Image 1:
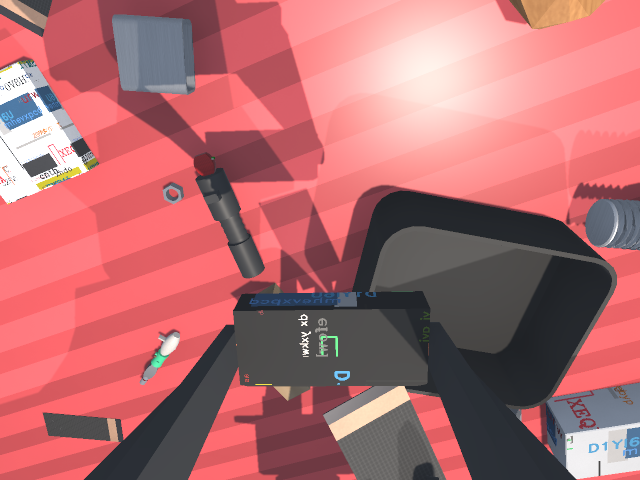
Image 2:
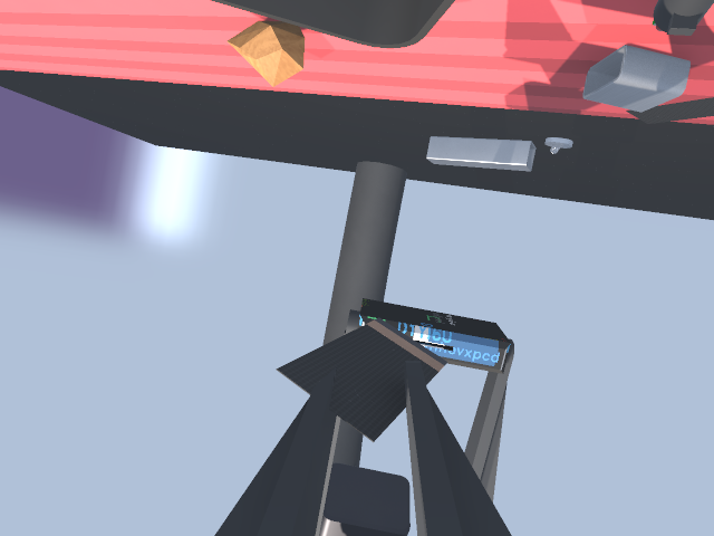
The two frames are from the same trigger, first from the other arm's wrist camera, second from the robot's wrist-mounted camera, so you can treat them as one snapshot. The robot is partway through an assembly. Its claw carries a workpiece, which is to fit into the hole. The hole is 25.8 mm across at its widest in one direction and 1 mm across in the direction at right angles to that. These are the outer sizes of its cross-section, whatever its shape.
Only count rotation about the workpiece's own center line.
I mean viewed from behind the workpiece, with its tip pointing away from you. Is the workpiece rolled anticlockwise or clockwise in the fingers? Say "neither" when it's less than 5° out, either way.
clockwise
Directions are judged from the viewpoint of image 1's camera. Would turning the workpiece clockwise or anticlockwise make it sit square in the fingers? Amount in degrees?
29° clockwise
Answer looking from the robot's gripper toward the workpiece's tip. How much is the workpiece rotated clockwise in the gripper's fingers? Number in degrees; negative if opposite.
29
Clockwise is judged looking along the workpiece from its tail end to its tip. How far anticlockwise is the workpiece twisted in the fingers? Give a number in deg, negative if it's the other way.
-29
